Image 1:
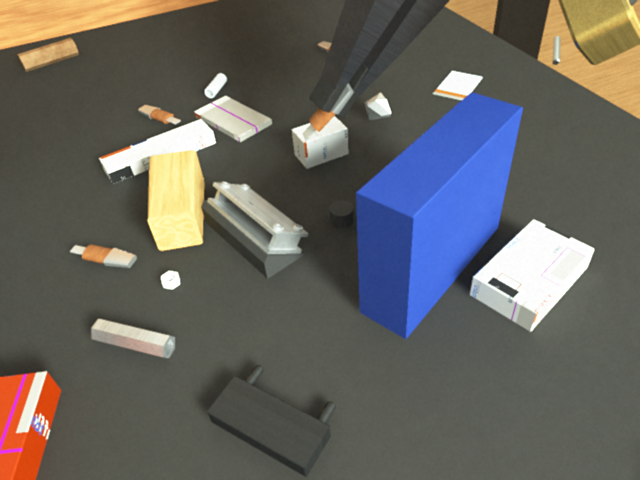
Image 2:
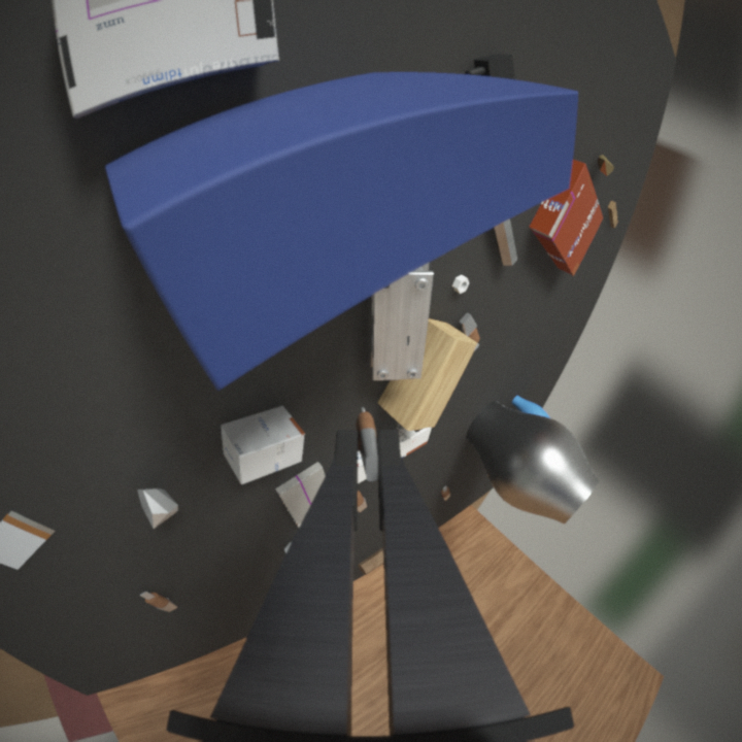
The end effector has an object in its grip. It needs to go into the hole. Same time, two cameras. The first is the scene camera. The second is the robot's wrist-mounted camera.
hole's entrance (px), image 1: (249,202)
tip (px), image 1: (304,137)
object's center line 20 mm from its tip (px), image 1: (322,116)
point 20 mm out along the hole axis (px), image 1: (260,174)
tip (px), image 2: (363,414)
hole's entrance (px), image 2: (408,340)
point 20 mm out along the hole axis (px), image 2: (413,366)
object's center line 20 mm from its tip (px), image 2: (366,434)
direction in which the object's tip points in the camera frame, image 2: [-0.08, -0.28, 0.96]
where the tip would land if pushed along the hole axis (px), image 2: (359,343)
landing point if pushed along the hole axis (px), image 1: (277,204)
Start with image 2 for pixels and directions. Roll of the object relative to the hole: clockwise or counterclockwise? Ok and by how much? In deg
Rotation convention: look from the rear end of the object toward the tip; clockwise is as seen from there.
1° clockwise
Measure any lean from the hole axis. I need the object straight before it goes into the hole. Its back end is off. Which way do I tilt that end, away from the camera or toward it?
Away from the camera.
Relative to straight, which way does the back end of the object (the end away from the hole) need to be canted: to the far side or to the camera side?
Far side
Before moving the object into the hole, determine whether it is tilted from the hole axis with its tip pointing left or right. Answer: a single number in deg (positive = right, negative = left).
-5
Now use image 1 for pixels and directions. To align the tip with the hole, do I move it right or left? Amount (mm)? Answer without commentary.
18 mm left
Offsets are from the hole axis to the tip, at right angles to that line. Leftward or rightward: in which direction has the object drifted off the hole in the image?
Rightward
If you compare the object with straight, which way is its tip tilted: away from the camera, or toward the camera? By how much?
Away from the camera, 20 degrees
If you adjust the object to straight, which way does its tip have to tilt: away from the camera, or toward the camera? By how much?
Toward the camera, 20 degrees
